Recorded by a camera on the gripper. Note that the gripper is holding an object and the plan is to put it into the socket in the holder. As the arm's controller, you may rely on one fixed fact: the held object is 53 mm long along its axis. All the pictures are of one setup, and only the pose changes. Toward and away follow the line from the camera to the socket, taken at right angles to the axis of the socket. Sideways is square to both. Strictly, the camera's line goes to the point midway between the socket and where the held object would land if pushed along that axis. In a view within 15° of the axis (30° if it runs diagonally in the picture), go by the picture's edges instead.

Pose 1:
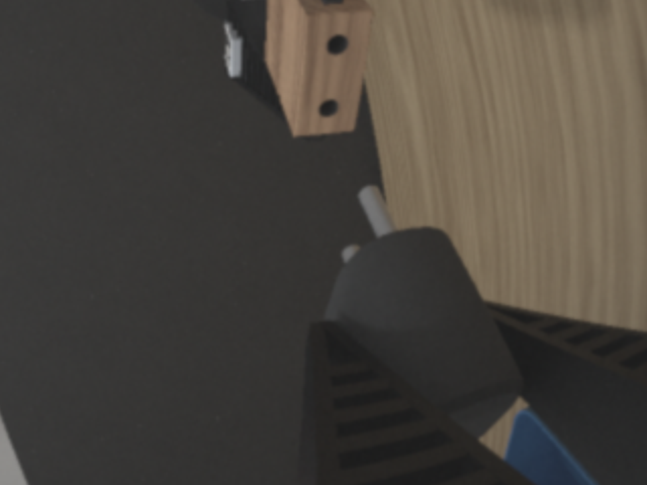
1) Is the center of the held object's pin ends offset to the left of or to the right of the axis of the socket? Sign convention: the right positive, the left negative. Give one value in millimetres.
-8.5

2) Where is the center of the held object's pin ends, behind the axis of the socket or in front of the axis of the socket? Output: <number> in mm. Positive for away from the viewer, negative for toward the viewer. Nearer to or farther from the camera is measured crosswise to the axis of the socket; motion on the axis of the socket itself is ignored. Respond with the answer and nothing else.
12.9

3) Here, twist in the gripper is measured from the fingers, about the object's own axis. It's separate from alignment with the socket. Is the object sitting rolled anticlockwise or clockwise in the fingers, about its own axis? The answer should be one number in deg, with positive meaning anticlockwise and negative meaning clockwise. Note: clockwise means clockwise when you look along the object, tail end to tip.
7

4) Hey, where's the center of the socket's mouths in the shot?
(333, 77)

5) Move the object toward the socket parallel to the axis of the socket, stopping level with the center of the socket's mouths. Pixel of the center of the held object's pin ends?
(320, 126)

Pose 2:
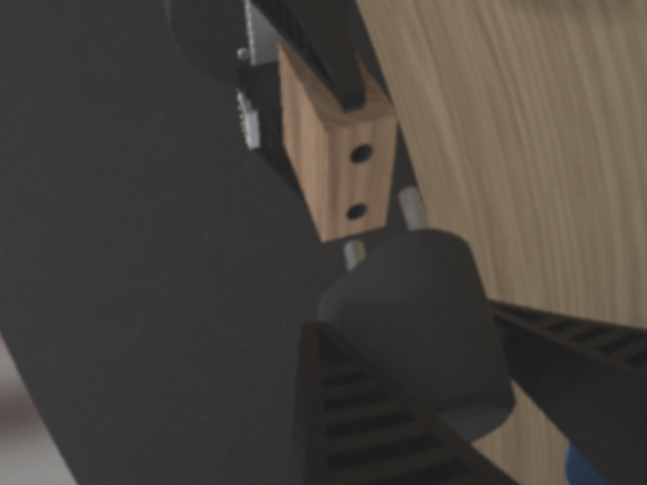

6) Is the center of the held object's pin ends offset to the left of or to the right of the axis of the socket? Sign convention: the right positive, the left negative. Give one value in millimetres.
0.6

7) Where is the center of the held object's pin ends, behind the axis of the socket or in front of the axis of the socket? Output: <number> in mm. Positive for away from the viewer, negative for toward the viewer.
2.0

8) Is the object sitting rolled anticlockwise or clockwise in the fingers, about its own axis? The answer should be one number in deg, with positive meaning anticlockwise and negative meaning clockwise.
-22

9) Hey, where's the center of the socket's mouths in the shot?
(359, 184)

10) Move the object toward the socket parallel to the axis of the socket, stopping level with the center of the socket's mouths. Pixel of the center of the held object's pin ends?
(364, 187)

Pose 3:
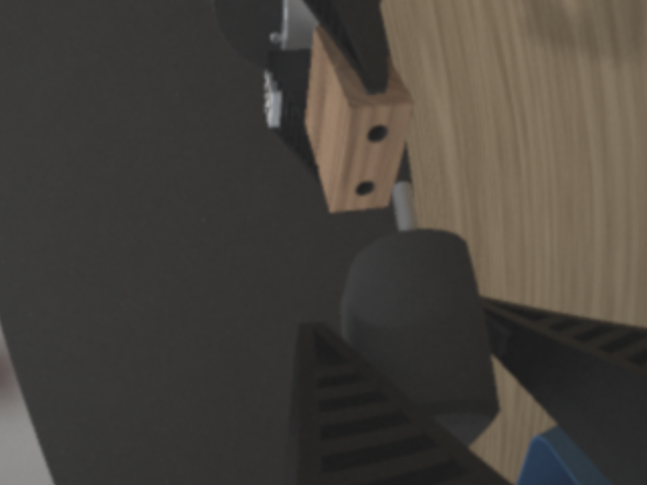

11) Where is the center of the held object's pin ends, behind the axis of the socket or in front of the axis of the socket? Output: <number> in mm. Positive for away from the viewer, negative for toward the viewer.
-5.7

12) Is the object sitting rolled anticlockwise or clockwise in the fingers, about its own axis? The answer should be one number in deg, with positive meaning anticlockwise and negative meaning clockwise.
11

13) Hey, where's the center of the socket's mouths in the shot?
(371, 162)

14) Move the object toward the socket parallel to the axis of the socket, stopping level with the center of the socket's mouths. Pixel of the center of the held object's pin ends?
(367, 147)

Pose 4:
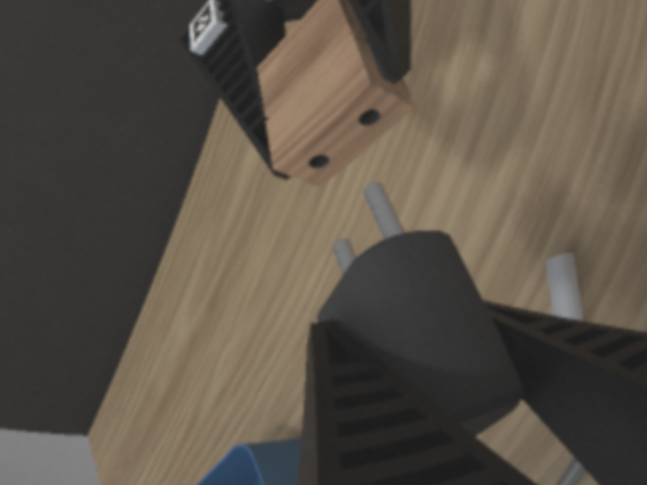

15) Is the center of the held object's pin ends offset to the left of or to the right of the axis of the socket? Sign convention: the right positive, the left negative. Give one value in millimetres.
-1.4

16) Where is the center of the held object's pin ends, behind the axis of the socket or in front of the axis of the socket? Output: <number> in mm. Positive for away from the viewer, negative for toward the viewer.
-5.1

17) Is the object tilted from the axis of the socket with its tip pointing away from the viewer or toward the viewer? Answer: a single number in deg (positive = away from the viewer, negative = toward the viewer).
1

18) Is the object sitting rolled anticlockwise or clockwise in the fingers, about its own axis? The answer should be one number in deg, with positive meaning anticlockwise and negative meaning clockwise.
-2

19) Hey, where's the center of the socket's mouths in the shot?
(343, 140)

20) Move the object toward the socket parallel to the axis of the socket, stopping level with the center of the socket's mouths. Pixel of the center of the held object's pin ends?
(334, 129)

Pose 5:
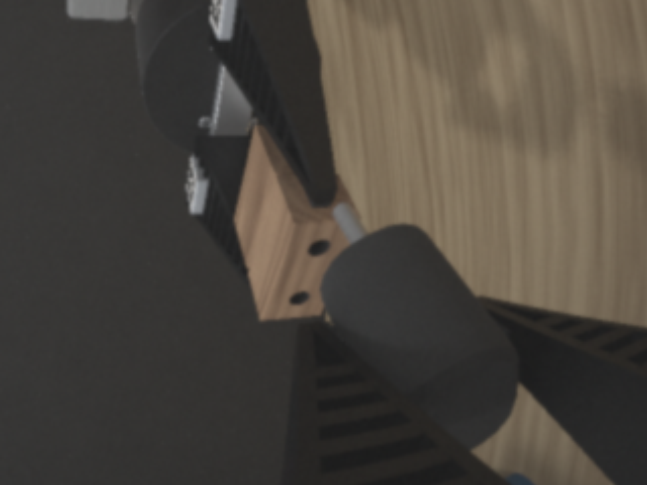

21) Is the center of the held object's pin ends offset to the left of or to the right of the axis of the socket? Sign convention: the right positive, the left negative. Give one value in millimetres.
12.5

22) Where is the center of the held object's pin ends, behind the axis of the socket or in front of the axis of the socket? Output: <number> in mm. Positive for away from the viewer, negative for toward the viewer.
-12.5

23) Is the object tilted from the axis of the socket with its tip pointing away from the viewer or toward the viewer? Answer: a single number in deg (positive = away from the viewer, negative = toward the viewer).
7

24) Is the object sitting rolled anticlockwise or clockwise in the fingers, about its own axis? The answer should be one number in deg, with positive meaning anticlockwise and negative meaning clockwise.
30

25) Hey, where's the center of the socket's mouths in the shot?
(309, 274)

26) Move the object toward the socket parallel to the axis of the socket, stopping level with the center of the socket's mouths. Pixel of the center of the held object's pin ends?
(344, 223)

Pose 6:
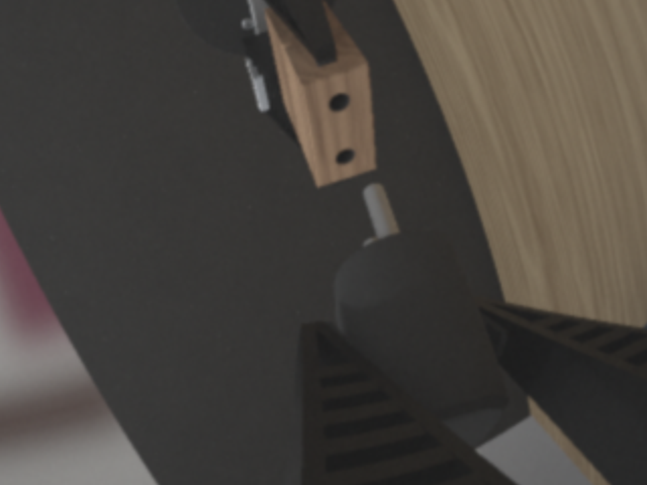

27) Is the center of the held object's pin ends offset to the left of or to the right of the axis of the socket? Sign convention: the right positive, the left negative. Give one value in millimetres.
-2.3

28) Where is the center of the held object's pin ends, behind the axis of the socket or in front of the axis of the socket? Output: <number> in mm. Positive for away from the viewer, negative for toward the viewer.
0.2

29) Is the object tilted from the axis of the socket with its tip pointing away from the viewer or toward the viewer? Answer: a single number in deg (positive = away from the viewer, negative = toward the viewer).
0

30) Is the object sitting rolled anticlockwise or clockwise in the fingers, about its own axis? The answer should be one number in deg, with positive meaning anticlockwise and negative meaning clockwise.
20

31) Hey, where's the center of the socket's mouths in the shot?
(342, 130)

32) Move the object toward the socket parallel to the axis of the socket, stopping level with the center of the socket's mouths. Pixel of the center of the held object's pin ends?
(334, 135)

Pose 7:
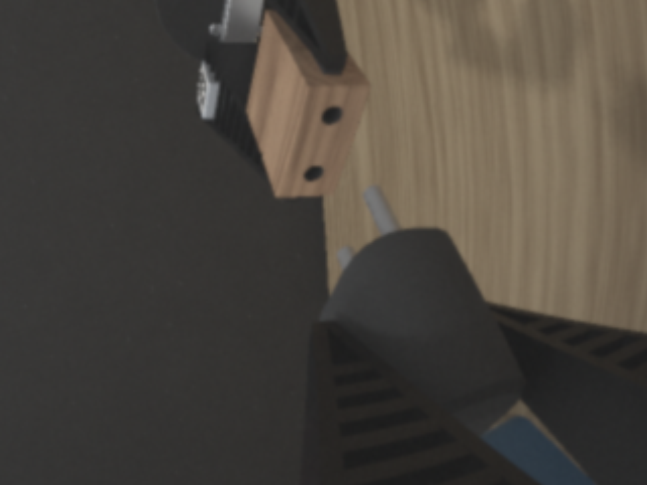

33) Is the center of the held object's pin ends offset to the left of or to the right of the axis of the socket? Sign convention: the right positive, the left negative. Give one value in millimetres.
0.0

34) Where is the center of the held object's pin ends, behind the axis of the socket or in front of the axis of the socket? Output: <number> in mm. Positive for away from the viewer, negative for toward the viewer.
0.0

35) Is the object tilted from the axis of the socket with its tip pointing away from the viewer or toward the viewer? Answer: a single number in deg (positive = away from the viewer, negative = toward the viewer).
0

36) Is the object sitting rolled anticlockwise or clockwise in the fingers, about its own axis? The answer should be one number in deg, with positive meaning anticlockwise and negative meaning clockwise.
0

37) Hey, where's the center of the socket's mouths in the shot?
(322, 145)

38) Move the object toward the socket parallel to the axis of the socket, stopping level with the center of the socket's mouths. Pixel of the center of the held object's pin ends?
(322, 145)
